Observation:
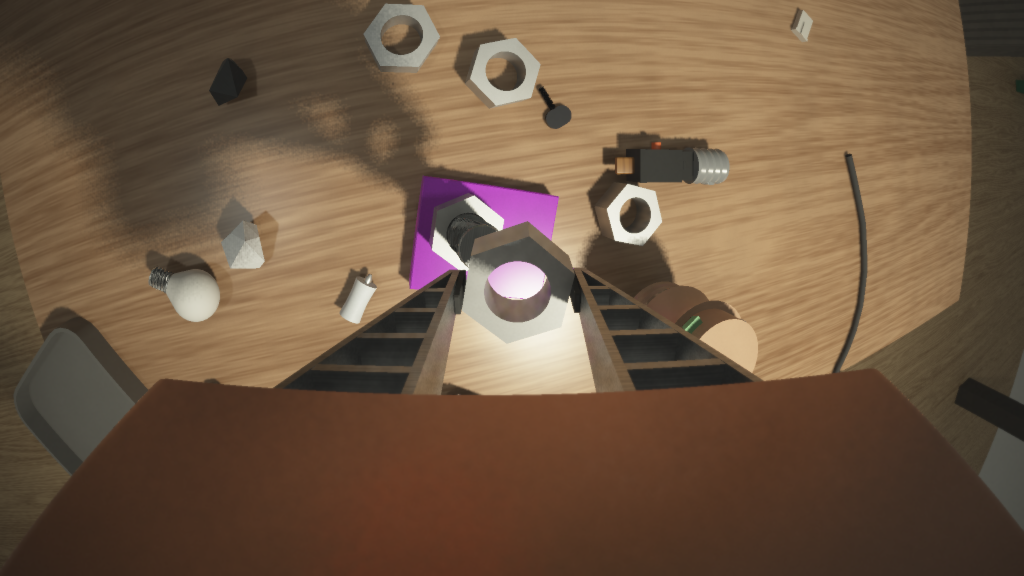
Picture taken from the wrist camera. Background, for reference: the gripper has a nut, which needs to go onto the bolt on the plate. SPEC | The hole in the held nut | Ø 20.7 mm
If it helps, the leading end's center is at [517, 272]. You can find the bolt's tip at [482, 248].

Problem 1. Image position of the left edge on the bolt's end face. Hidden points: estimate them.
[460, 250]
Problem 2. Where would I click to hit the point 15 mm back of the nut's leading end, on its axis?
[517, 290]
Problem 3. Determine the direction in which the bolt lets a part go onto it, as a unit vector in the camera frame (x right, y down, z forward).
[-0.26, -0.26, 0.93]
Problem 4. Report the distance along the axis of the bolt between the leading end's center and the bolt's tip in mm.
31.0 mm
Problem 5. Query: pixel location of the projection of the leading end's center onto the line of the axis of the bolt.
[500, 266]
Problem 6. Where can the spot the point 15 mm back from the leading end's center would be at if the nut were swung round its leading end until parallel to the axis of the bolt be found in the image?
[529, 283]
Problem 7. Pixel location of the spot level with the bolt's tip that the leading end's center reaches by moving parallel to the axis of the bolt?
[497, 253]
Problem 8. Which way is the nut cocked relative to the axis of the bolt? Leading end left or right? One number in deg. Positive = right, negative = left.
+15
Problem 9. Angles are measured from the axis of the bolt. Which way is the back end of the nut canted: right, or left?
It's canted left.
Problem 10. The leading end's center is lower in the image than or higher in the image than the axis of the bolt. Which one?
lower
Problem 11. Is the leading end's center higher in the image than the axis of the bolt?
no
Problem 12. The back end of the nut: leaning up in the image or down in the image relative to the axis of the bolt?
down
